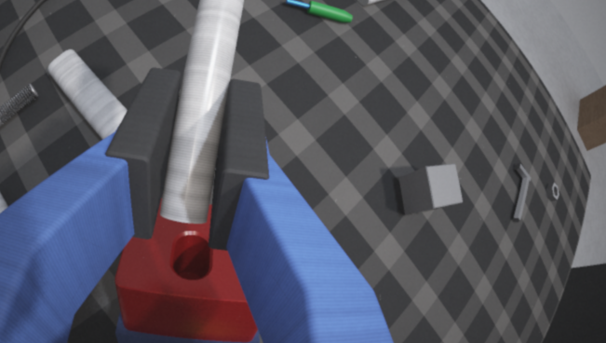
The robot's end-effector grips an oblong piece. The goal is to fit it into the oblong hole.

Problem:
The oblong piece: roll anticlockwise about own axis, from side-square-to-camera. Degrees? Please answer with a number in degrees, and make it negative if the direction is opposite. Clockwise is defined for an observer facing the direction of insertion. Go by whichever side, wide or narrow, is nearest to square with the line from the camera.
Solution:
-2
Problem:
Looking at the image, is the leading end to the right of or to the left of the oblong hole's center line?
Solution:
left
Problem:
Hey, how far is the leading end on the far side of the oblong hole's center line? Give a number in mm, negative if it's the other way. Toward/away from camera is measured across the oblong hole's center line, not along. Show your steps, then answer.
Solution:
Leading end at [184, 215], oblong hole at [192, 254]
Gap along the axis ≈ 28.7 mm
Pushed straight in, it lands at [178, 274]
Its miss has a component of 21.6 px nearer to the camera
Scale that way ≈ 2.19 px/mm
Offset = 21.6 / 2.19 = 9.9 mm
Final answer: -9.9
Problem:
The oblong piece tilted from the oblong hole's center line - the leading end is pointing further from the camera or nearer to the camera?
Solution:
nearer
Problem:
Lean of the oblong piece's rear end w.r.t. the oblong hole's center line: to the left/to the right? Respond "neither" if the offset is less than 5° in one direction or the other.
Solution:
neither
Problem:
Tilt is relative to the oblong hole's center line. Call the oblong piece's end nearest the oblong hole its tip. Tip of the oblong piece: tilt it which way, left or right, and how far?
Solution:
2° to the right
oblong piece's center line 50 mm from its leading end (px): [213, 45]
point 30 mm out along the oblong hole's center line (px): [200, 191]
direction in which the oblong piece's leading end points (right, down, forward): [-0.16, 0.98, -0.07]
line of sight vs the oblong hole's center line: 40°
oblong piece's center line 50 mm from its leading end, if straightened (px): [207, 34]
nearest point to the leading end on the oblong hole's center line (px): [200, 194]
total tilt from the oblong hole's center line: 34°
